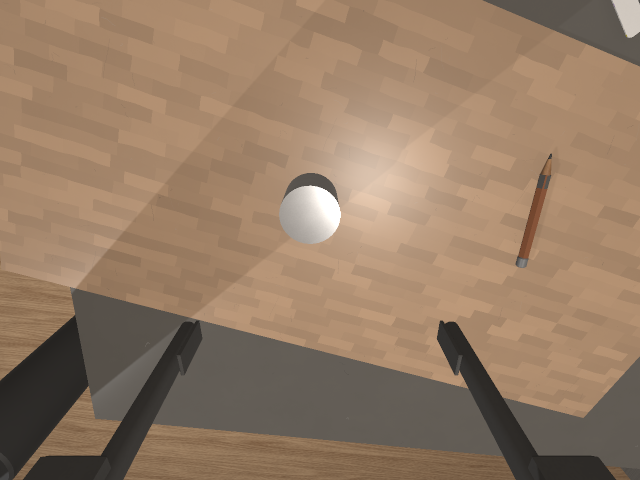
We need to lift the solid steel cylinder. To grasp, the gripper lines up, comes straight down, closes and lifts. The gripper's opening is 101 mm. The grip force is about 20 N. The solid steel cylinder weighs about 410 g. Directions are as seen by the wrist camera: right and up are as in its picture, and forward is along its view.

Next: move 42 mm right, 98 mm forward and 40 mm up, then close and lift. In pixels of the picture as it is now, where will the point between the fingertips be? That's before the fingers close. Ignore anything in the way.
(378, 237)

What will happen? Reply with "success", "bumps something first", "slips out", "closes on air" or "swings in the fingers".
bumps something first

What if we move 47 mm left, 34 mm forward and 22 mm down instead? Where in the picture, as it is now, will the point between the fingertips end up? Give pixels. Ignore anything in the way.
(230, 353)

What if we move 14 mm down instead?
(319, 362)

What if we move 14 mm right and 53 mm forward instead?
(343, 304)

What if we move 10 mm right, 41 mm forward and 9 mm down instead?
(337, 326)
